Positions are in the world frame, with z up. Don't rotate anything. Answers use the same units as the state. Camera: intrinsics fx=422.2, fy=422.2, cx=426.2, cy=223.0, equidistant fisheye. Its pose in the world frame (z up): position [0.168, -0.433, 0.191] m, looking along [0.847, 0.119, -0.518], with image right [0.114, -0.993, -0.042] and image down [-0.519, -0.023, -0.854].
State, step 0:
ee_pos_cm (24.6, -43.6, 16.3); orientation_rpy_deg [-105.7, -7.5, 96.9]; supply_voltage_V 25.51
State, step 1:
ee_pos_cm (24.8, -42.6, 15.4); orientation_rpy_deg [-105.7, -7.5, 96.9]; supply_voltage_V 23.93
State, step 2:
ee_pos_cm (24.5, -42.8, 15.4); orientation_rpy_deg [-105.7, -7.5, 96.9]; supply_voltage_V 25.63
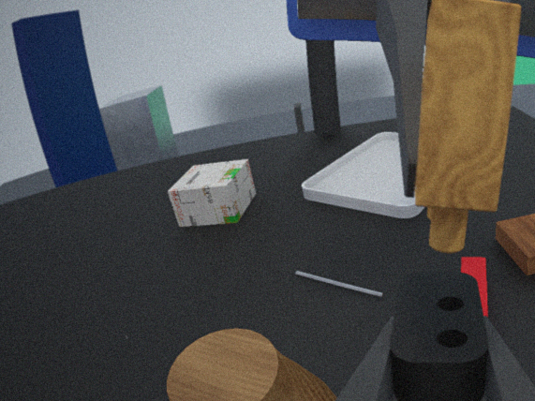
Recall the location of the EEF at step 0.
(24.6, -43.6, 16.3)
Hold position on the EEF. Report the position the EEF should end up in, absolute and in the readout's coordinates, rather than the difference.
(24.5, -42.8, 15.4)
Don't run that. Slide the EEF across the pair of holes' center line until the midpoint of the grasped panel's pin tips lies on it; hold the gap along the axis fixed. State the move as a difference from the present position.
(0.6, -0.1, -0.1)
